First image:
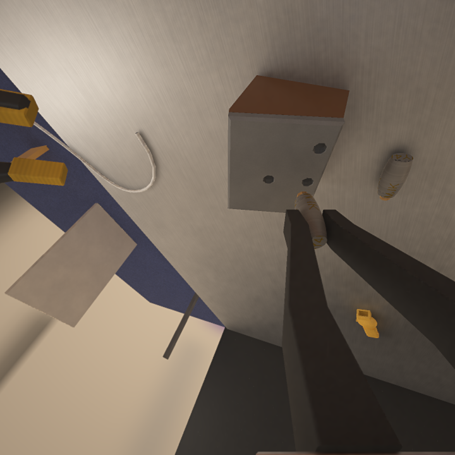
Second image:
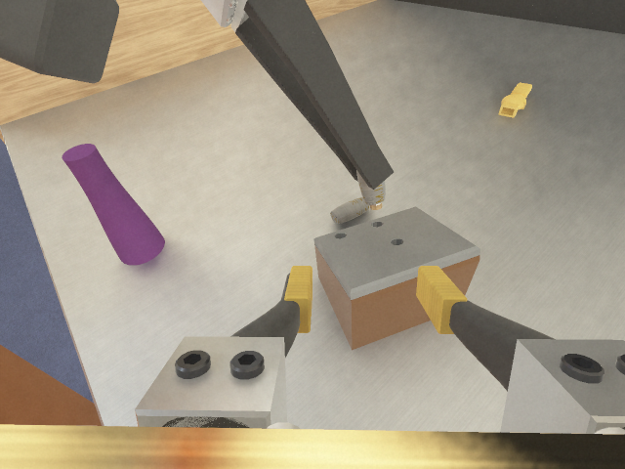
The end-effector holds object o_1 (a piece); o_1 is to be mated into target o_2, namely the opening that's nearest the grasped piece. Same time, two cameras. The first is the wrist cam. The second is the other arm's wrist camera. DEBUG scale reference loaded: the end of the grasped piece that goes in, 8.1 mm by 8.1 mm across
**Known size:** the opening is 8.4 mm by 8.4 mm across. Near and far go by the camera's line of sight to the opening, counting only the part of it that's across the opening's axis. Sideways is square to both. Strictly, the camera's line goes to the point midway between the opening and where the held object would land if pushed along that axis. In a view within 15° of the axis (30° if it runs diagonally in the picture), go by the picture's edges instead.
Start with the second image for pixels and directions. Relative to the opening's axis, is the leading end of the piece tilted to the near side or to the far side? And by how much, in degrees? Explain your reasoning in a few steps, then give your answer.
Leading end at (376, 208)
10 mm back along its center line: (374, 195)
If it were straight, that would be at (375, 195)
The difference has a component of 0.4 px to the far side
At about 0.58 px/mm, that's 0.4 / 0.58 = 0.7 mm
Its tail end leans asin(0.7 / 10) = 4° that way, so its leading end points to the near side
Final answer: 4 deg to the near side
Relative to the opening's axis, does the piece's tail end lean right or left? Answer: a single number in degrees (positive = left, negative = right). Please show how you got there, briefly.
Leading end at (376, 208)
10 mm back along its center line: (374, 195)
If it were straight, that would be at (375, 195)
The difference has a component of 1.1 px left
At about 1.42 px/mm, that's 1.1 / 1.42 = 0.8 mm
Its tail end leans asin(0.8 / 10) = 5° that way, so its leading end points right
Final answer: 5
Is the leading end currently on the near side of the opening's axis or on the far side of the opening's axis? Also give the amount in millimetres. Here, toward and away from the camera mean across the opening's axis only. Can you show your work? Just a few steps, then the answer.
The second image: leading end at (376, 208), opening at (377, 223)
The first image: leading end at (302, 195), opening at (307, 182)
Let g be the gap along the axis, d the offset away from the second image's camera, and s the offset to the right in the second image
s ≈ 0.6 mm
In the second image it looks 11.6 mm out along the axis: 0.87 g + 0.49 d = 11.6
In the first image it looks -5.0 mm across the axis (right is positive): 0.7 d - 0.71 s = -5.0
Solving: g = 17.0 mm, d = -6.5 mm
Final answer: 6.5 mm to the near side
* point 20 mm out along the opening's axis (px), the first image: (310, 200)
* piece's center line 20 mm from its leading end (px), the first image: (308, 215)
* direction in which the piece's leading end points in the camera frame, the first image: [0.00, -0.78, 0.63]
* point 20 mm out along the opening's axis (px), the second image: (374, 200)
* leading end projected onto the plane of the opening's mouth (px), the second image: (378, 228)
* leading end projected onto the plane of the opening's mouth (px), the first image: (300, 179)
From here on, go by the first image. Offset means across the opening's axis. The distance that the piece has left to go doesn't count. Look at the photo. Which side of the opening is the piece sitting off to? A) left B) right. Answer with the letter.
A
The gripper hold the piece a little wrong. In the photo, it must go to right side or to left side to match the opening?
Right side
